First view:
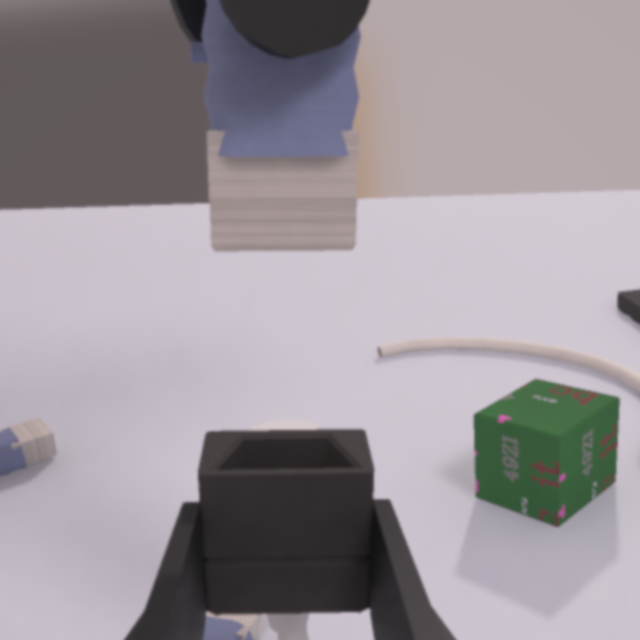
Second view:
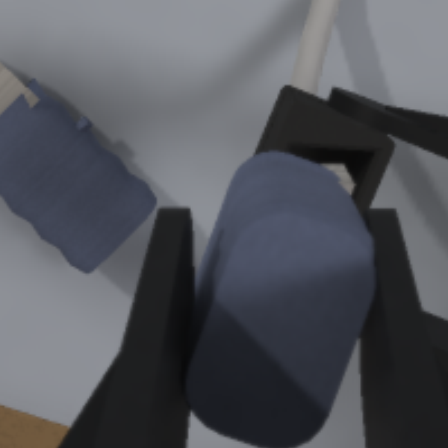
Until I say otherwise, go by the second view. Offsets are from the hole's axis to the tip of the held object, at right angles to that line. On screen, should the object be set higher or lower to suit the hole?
lower
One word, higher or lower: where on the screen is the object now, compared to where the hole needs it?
higher
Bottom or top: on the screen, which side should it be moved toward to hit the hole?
bottom
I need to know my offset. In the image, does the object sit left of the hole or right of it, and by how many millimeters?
Left of it, 6.8 mm
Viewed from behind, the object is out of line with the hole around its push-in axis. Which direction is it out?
Counterclockwise
